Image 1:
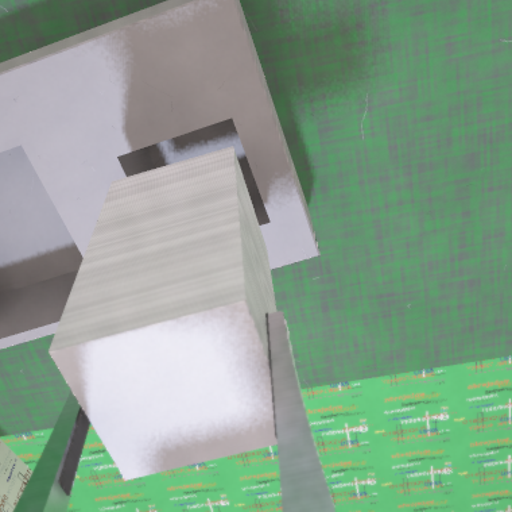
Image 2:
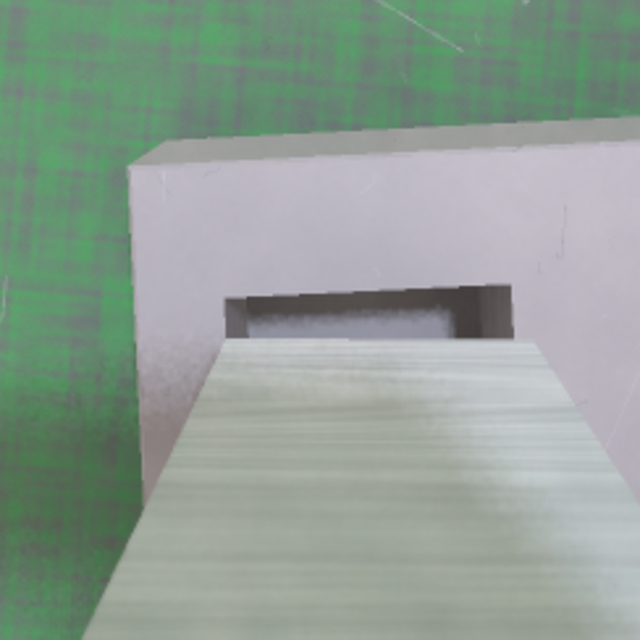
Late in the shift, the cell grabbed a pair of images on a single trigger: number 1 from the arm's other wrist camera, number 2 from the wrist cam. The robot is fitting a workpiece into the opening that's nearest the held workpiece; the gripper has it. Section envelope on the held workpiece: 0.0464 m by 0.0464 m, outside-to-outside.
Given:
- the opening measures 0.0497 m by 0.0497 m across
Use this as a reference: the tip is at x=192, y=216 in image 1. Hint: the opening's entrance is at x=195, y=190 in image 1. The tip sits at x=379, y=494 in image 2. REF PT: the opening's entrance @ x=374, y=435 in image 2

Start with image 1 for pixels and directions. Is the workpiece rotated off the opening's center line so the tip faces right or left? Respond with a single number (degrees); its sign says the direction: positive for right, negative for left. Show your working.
Tip at x=192, y=216
50 mm back along its center line: x=186, y=299
If it were straight, that would be at x=181, y=296
The difference has a component of 6.2 px right
At about 3.35 px/mm, that's 6.2 / 3.35 = 1.9 mm
Its rear end leans asin(1.9 / 50) = 2° that way, so its tip points left
So: -2
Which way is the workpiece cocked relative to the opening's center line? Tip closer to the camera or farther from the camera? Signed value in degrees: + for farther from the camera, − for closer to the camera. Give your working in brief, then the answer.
Tip at x=192, y=216
50 mm back along its center line: x=186, y=299
If it were straight, that would be at x=181, y=296
The difference has a component of 2.5 px farther from the camera
At about 2.74 px/mm, that's 2.5 / 2.74 = 0.9 mm
Its rear end leans asin(0.9 / 50) = 1° that way, so its tip points closer to the camera
So: -1
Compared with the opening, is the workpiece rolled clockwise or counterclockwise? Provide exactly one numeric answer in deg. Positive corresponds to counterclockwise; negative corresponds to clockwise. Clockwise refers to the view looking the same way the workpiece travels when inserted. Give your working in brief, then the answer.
Across its tip, its midline runs from x=135, y=232 to x=251, y=200
Matched to the opening, that would run from x=136, y=235 to x=250, y=197
So it's rolled about 3° clockwise
So: -3
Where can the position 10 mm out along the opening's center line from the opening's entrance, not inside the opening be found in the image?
x=194, y=201
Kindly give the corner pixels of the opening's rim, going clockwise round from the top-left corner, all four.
x=116, y=156, x=232, y=117, x=270, y=222, x=163, y=255
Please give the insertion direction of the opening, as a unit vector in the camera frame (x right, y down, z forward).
[0.00, -0.43, 0.90]
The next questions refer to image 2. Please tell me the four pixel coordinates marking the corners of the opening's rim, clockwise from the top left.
x=223, y=298, x=511, y=283, x=527, y=574, x=238, y=587
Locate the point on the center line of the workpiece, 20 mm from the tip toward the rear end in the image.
x=383, y=554
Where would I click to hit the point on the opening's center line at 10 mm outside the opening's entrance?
x=377, y=458
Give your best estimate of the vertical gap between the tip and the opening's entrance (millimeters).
23.5
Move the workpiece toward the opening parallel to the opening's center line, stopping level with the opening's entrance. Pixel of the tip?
x=373, y=436
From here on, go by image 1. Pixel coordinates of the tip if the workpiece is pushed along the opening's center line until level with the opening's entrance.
x=196, y=190
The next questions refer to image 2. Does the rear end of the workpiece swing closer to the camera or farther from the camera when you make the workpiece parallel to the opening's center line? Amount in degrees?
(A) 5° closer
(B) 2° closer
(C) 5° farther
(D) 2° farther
D
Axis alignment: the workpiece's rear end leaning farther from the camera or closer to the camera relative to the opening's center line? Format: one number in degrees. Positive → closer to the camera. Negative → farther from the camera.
2
